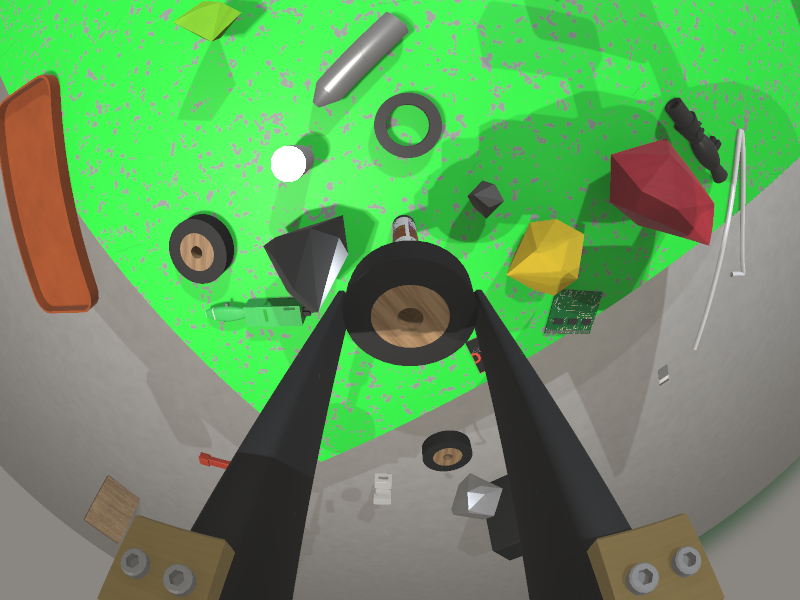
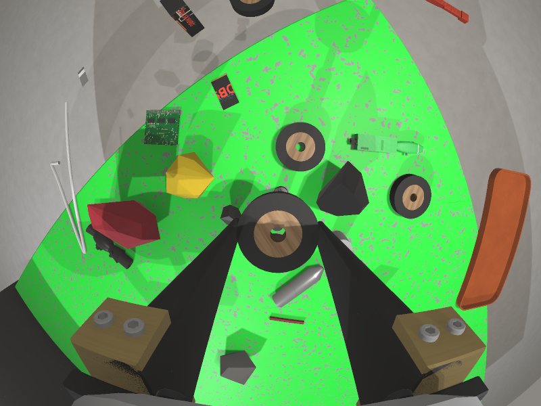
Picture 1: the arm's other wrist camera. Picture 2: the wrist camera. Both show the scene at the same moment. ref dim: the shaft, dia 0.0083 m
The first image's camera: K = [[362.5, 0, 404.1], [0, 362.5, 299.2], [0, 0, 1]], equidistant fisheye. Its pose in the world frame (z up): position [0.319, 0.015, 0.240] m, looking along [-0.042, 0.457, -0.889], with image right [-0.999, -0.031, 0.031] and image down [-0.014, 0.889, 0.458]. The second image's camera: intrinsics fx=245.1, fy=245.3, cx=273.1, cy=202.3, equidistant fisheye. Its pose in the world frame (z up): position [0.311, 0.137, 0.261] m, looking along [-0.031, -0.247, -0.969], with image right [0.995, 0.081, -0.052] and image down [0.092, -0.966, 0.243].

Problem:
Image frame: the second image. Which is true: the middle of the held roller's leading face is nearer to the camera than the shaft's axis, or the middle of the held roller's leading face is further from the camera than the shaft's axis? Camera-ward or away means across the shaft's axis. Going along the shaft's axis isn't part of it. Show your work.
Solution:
The second image: leading end at x=277, y=229, shaft at x=277, y=225
The first image: leading end at x=410, y=295, shaft at x=411, y=294
Let g be the gap along the axis, d the offset away from the second image's camera, and s the offset to the right in the second image
s ≈ 0.7 mm
In the second image it looks 2.3 mm out along the axis: 0.33 g + 0.94 d - 0.01 s = 2.3
In the first image it looks 0.4 mm out along the axis: 0.45 g - 0.88 d - 0.13 s = 0.4
Solving: g = 3.5 mm, d = 1.2 mm
=> further

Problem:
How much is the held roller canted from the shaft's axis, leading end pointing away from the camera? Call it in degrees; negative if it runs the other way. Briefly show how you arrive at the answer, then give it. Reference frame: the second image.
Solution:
If it were straight, the held roller would be seen about 20° from end-on
It's seen about 13° from end-on
Its rear end leans 20 - 13 = 7° nearer to the camera, so its leading end points further from the camera
=> +7
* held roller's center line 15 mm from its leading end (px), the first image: x=410, y=318
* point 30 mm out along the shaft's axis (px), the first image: x=415, y=333
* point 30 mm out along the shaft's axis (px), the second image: x=275, y=243
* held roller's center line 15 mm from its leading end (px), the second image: x=278, y=234
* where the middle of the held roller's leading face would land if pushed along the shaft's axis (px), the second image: x=278, y=227
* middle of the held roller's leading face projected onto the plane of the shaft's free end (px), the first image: x=409, y=291

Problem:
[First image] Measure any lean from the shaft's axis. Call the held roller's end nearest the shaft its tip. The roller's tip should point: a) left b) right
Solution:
a

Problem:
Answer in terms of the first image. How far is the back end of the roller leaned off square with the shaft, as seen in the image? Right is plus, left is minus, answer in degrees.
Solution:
-3°
